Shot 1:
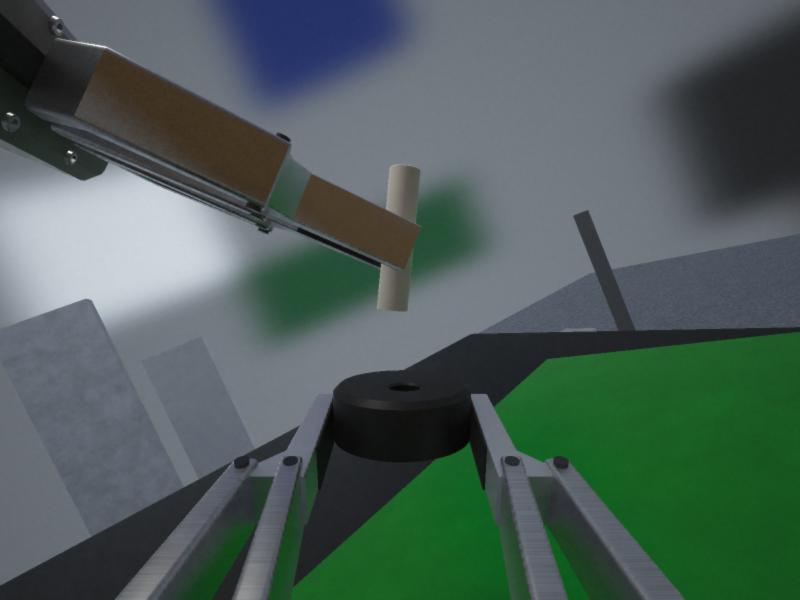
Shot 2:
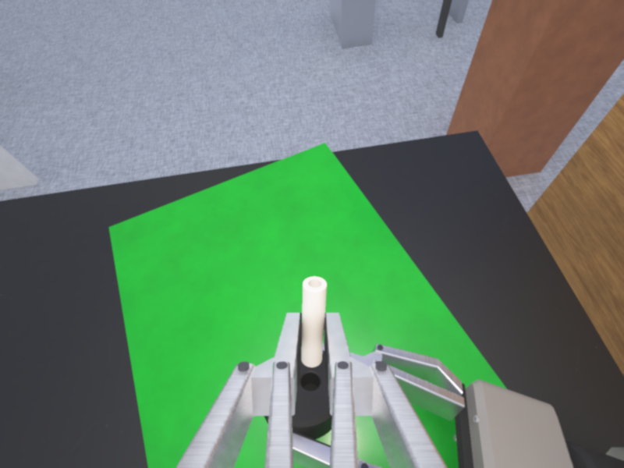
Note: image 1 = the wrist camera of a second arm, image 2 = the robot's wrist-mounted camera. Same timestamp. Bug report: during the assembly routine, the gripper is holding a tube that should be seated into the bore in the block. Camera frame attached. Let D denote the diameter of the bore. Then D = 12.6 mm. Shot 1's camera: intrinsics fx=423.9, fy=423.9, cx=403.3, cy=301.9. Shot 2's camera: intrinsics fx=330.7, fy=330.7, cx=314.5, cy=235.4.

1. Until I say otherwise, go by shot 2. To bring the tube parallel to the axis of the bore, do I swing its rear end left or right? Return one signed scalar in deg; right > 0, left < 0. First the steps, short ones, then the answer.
Leading end at [311, 358]
50 mm back along its center line: [314, 291]
If it were straight, that would be at [312, 298]
The difference has a component of 1.7 px right
At about 1.98 px/mm, that's 1.7 / 1.98 = 0.9 mm
Its rear end leans asin(0.9 / 50) = 1° that way, so its leading end points left
Final answer: -1
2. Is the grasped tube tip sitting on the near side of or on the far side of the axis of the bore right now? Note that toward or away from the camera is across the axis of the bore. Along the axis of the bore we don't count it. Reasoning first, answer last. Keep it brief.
Shot 2: leading end at [311, 358], bore at [310, 380]
Shot 1: leading end at [392, 309], bore at [404, 386]
Let g be the gap along the axis, d the offset away from shot 2's camera, and s the offset to the right in shot 2
s ≈ 0.4 mm
In shot 2 it looks 11.8 mm out along the axis: 0.52 g + 0.85 d = 11.8
In shot 1 it looks 29.9 mm out along the axis: 0.97 g + 0.06 d - 0.24 s = 29.9
Solving: g = 31.2 mm, d = -5.2 mm
Final answer: near side
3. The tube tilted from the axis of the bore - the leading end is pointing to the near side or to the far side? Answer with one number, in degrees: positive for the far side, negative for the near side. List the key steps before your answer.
If it were straight, the tube would be seen about 35° from end-on
It's seen about 40° from end-on
Its rear end leans 40 - 35 = 5° to the far side, so its leading end points to the near side
Final answer: -5
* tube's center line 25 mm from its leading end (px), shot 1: [398, 246]
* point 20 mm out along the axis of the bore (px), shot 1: [404, 337]
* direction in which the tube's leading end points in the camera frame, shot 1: [-0.09, 0.99, 0.05]
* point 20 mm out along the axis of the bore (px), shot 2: [310, 362]
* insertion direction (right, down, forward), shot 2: [-0.02, 0.82, 0.57]
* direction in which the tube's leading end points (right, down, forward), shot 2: [-0.03, 0.87, 0.50]
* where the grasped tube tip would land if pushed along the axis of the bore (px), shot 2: [311, 388]
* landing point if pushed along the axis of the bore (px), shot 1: [392, 387]
